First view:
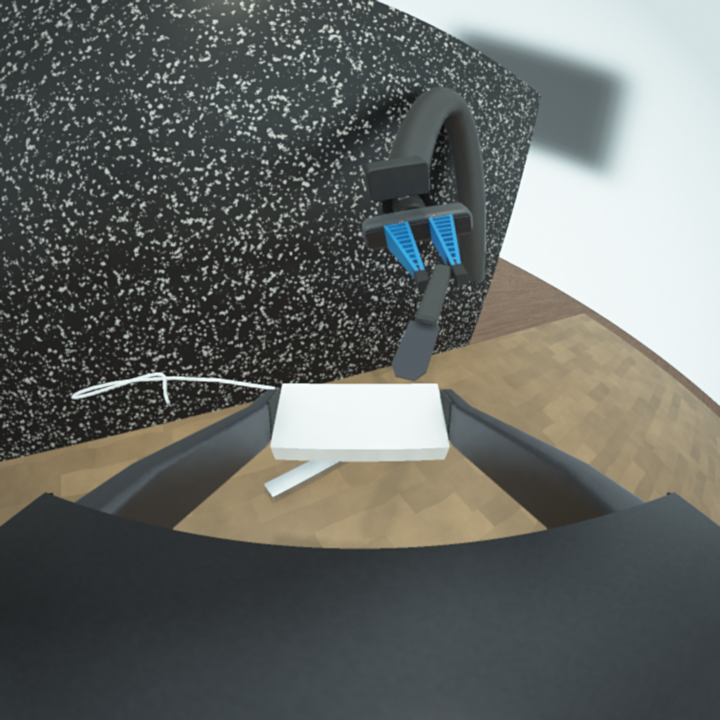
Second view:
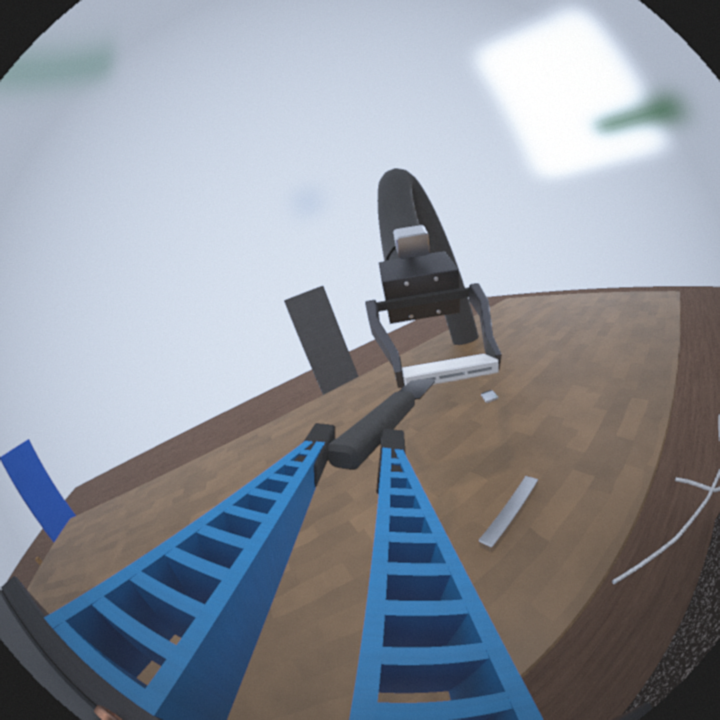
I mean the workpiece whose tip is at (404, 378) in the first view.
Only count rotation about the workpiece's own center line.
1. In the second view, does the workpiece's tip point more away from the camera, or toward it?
away
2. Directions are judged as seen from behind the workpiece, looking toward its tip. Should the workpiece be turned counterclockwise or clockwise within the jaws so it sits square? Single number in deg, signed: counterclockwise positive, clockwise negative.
-11.8
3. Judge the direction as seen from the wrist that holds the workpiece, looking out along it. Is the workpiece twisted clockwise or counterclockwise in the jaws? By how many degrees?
11.8° counterclockwise
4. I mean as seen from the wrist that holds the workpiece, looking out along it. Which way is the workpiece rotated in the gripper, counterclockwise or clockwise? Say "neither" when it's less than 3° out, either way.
counterclockwise
